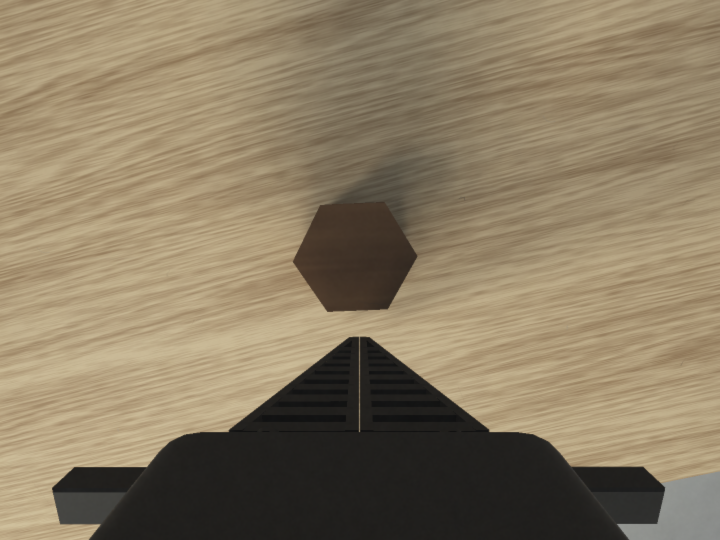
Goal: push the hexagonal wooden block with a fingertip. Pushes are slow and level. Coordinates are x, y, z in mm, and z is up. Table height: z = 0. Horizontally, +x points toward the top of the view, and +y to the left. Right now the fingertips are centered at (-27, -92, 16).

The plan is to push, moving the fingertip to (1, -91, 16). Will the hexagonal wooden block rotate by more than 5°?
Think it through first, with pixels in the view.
The push goes from (359, 345) to (356, 279).
In the view, it goes mostly up.
The center of mass is at (355, 252).
The push's line passes through the center of mass.
Pushing up, through the center of mass, slides it with almost no turn.
Answer: No.

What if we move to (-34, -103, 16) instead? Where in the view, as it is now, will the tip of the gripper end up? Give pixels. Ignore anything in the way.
(387, 361)

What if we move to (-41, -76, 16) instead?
(322, 378)

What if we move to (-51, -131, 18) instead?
(451, 401)
